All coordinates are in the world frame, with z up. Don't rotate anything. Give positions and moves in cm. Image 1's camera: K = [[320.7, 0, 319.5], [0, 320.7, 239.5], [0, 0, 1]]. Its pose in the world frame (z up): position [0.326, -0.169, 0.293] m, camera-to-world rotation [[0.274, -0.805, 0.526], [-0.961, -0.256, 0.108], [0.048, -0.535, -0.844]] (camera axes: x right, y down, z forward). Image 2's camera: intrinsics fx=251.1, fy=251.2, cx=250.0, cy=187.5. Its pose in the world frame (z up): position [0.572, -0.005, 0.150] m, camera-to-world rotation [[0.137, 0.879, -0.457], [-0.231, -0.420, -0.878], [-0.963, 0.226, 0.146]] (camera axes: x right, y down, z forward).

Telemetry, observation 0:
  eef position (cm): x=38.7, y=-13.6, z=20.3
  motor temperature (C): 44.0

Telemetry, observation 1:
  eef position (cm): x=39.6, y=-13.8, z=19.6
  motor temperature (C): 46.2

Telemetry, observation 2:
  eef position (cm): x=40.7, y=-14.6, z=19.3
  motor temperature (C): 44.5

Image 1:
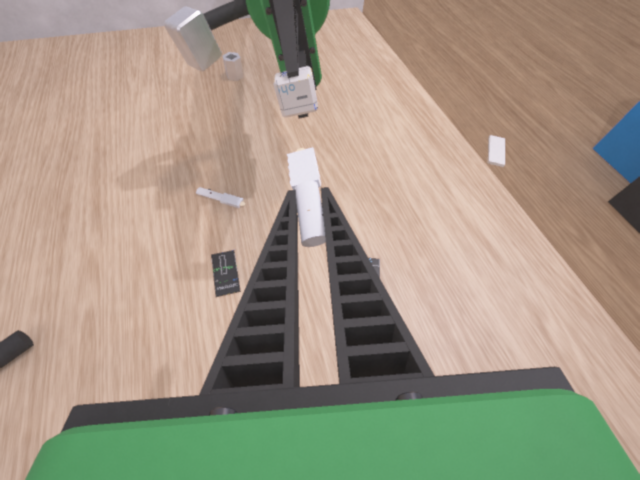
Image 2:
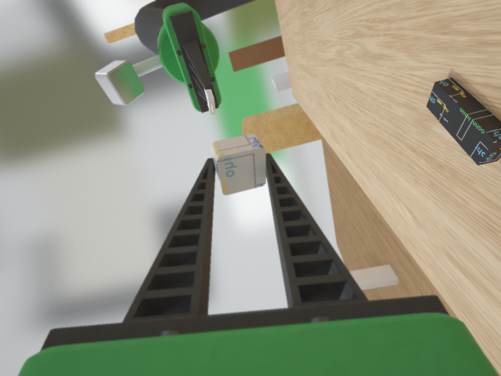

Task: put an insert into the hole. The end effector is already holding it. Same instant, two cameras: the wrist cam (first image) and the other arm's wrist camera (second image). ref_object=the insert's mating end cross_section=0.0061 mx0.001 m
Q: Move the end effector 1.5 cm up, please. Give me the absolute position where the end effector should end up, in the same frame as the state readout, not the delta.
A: x=40.7, y=-14.6, z=20.8
